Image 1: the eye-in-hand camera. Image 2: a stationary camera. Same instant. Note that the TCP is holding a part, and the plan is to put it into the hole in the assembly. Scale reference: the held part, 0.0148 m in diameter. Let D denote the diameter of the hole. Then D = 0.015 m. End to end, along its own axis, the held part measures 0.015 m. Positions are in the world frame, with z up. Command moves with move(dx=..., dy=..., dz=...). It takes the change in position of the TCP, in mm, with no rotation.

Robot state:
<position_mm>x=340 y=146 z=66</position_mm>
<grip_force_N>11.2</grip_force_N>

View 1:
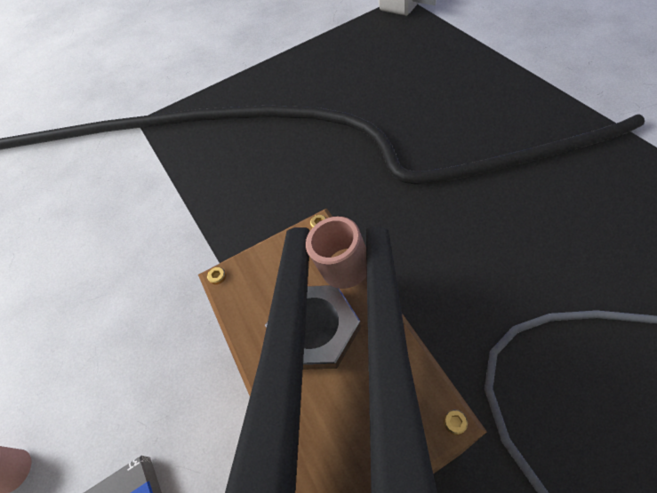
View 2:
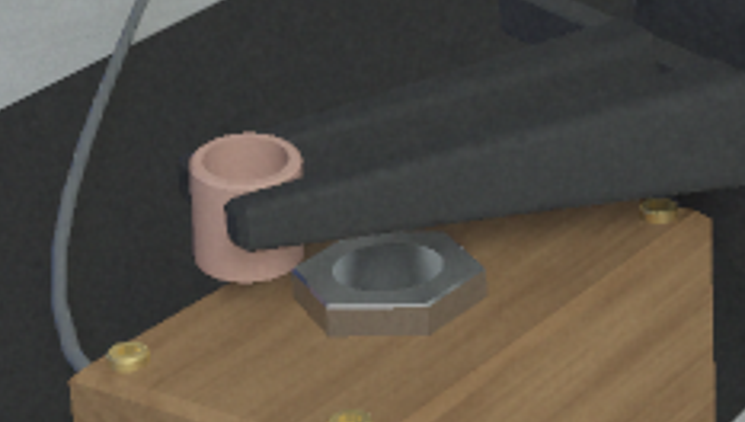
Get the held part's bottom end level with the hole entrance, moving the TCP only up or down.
move(dx=0, dy=0, dz=-2)
